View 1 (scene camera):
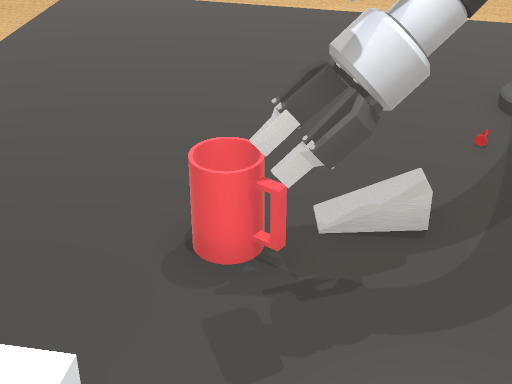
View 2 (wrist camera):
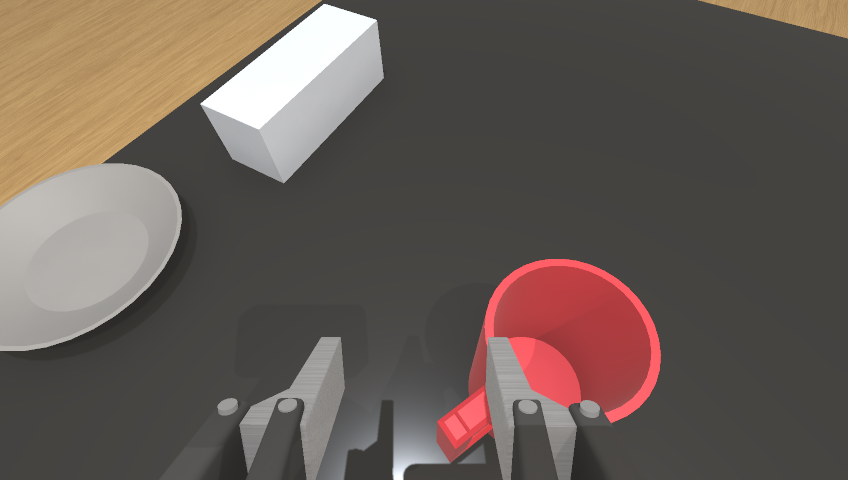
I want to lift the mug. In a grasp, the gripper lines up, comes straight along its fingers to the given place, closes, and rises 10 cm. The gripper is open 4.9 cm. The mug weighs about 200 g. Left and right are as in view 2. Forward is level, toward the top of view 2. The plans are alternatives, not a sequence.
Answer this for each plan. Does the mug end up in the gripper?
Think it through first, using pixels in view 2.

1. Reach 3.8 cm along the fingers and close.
Open fingertips: (361, 311) and (475, 311)
Their height above the table: 9.3 cm
Way in: a finger hits the mug at (489, 356).
Answer: No

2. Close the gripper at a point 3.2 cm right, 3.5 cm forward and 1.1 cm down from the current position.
Open fingertips: (434, 285) and (554, 285)
Their height above the table: 10.6 cm
Way in: clear.
Between the pads: nothing. They close 0.1 cm short of it.
Answer: No

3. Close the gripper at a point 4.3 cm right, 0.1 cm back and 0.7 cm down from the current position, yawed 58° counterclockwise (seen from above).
Open fingertips: (506, 436) and (565, 316)
Their height above the table: 11.1 cm
Way in: clear.
Between the pads: nothing. They close 0.8 cm to the side of it.
Answer: No

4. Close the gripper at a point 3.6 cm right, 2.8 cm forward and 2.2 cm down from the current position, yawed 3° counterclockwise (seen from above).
Open fingertips: (444, 314) and (560, 308)
Their height above the table: 9.5 cm
Way in: clear.
The fingers overlap it by 1.5 cm from their tips.
Width at the pads: 0.5 cm
Once gripped, the pads press on it head-on.
Weight: about 200 g
Center of mass: (532, 377)
The pads can hold that.
Answer: Yes

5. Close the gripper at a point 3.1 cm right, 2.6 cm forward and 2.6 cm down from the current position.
Open fingertips: (433, 318) and (549, 318)
Their height above the table: 9.2 cm
Way in: clear.
The fingers overlap it by 2.0 cm from their tips.
Width at the pads: 0.6 cm
Once gripped, the pads press on it head-on.
Weight: about 200 g
Center of mass: (532, 377)
The pads can hold that.
Answer: Yes

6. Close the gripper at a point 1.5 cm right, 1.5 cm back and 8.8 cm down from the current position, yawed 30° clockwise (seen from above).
Open fingertips: (410, 417) and (496, 472)
Their height above the table: 2.9 cm
Way in: clear.
The fingers overlap it by 1.7 cm from their tips.
Width at the pads: 1.4 cm
Once gripped, the pads press on it head-on.
Weight: about 200 g
Center of mass: (532, 377)
The pads can hold that.
Answer: Yes

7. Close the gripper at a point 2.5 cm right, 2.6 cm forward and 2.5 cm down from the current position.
Open fingertips: (417, 318) and (534, 318)
Their height above the table: 9.3 cm
Way in: clear.
The fingers overlap it by 1.9 cm from their tips.
Width at the pads: 0.5 cm
Once gripped, the pads press on it about 10° from head-on.
Weight: about 200 g
Center of mass: (532, 377)
The pads can hold that.
Answer: Yes
